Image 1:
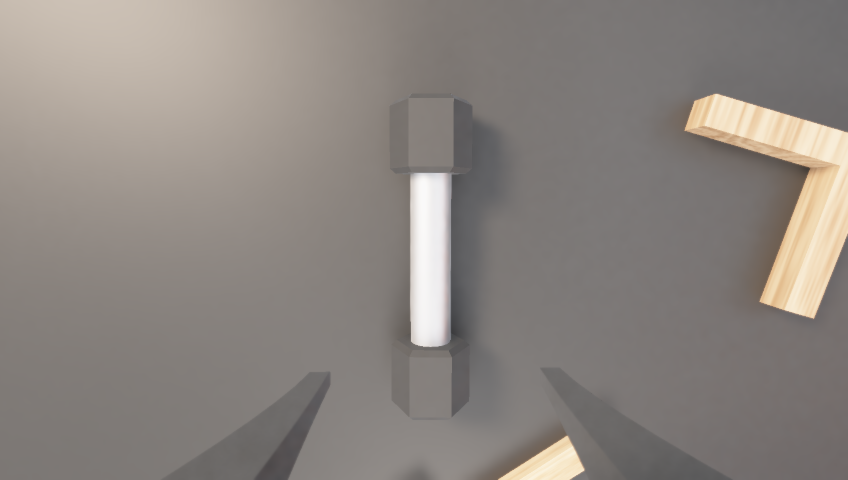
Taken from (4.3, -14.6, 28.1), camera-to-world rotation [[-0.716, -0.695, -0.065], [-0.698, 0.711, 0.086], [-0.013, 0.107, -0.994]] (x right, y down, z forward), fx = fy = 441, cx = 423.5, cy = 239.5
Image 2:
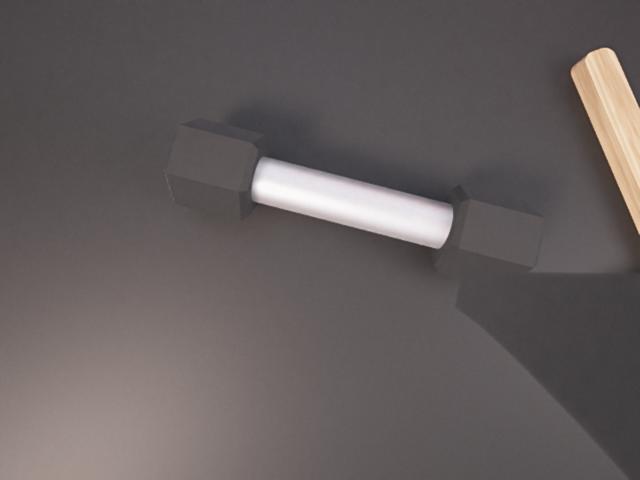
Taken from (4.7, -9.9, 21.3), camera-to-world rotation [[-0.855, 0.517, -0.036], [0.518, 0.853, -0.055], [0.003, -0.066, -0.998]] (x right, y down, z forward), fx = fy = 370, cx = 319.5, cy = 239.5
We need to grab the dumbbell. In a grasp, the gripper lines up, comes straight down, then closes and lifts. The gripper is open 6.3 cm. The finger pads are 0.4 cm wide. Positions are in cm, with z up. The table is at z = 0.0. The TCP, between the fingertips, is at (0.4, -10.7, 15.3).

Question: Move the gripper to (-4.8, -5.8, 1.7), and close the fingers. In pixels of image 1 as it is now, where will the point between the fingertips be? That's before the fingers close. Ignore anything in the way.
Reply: (436, 395)

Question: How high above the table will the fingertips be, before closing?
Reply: 1.7 cm

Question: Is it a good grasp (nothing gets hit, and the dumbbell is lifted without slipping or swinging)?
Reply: No.
